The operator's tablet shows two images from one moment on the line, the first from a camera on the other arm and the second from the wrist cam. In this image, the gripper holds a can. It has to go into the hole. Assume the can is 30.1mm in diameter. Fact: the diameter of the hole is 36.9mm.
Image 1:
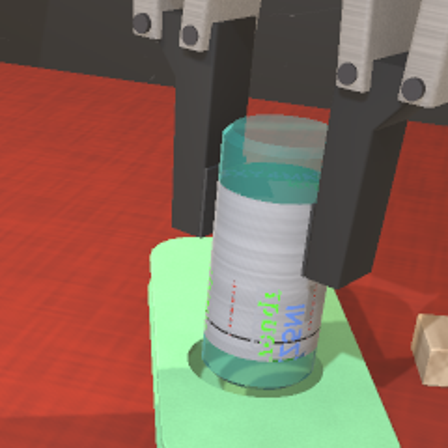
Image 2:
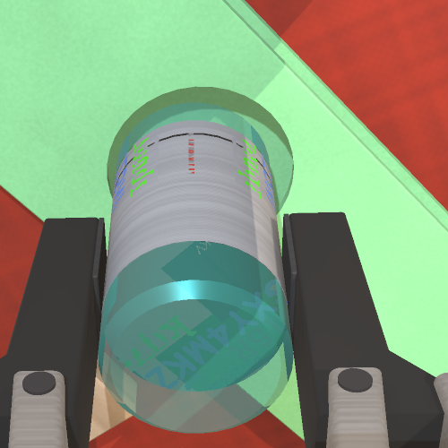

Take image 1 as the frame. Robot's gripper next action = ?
It's lined up and straight, so slide it straight in.
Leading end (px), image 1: [256, 365]
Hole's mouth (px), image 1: [255, 362]
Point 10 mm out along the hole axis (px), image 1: [259, 329]
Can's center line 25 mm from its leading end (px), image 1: [267, 280]
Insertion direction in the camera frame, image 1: [-0.07, 0.85, 0.52]
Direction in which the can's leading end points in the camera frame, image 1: [-0.07, 0.85, 0.52]
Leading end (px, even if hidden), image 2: [192, 168]
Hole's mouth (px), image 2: [199, 173]
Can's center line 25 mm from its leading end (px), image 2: [193, 235]
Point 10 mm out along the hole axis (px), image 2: [200, 198]
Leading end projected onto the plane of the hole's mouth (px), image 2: [192, 167]
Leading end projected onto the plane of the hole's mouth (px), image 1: [256, 365]
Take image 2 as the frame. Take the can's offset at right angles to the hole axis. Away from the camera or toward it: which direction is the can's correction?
Away from the camera.
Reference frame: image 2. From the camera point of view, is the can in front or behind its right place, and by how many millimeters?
In front, 1.2 mm
